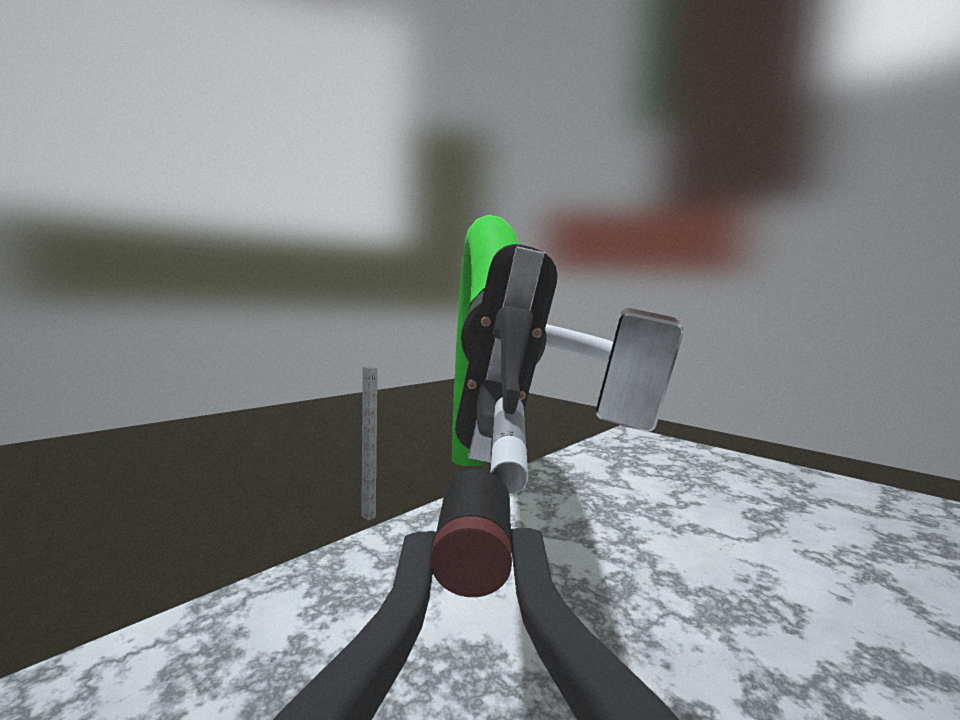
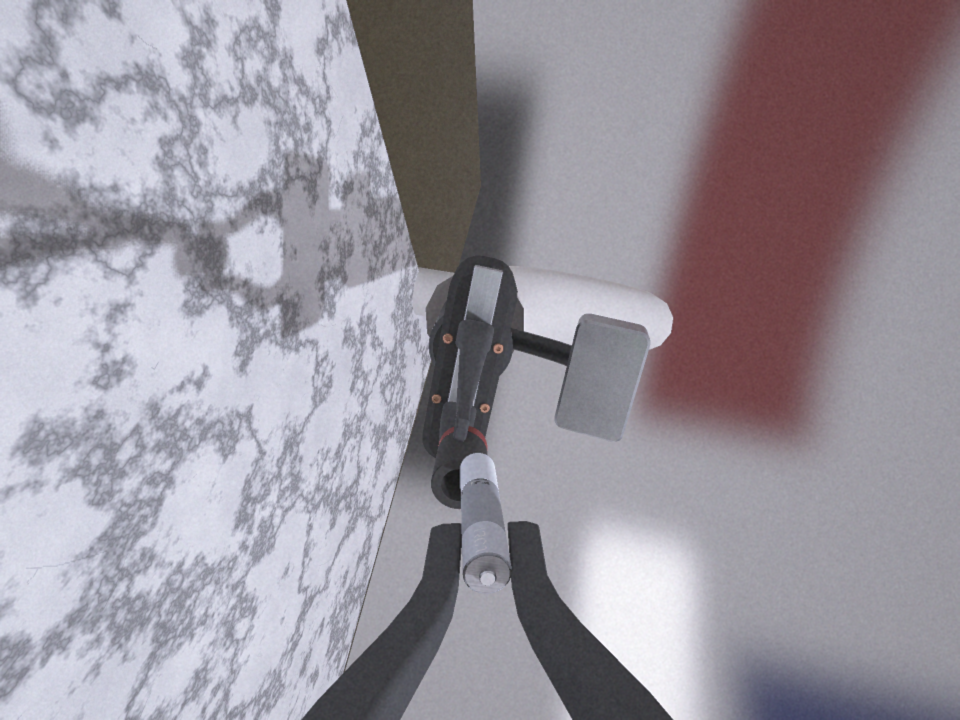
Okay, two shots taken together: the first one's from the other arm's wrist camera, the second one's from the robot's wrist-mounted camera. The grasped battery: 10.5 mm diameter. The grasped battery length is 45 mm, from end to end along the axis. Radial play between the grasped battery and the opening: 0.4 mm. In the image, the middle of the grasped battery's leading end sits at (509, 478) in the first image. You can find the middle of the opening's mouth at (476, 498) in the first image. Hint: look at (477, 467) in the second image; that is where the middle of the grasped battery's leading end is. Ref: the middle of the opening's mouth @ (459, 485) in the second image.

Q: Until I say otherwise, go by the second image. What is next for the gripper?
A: Tilt the grasped battery's back end 4° left, pivoting on its tip. Shift the grasped battery 5.3 mm left and 8.3 mm farther from the camera. Then push it straight in.
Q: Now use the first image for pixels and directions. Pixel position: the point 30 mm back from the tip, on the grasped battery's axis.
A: (509, 426)
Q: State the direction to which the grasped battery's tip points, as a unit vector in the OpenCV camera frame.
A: [-0.06, 0.32, -0.95]
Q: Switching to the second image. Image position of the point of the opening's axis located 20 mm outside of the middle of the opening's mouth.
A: (454, 525)
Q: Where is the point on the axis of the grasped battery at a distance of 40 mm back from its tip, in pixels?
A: (486, 561)
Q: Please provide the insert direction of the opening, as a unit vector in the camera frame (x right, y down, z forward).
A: [0.01, -0.26, 0.96]
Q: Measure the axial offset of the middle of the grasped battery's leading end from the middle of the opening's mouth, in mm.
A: 3.0 mm
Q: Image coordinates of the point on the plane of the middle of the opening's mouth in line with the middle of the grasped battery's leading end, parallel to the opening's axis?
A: (477, 463)
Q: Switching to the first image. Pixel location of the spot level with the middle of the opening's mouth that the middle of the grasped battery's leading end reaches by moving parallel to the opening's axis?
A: (509, 484)
